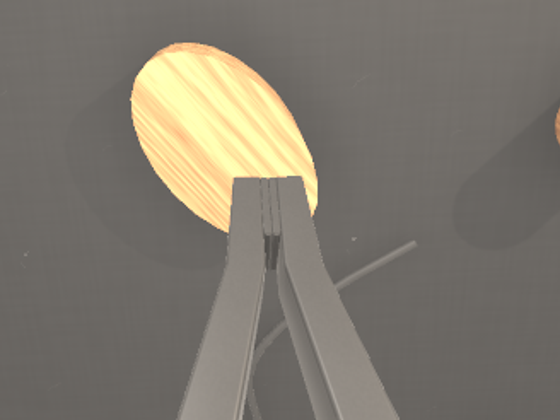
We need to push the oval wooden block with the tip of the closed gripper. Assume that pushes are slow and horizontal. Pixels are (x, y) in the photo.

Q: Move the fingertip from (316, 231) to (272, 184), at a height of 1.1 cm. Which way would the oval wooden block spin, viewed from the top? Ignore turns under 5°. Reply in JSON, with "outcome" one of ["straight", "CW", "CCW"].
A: {"outcome": "straight"}
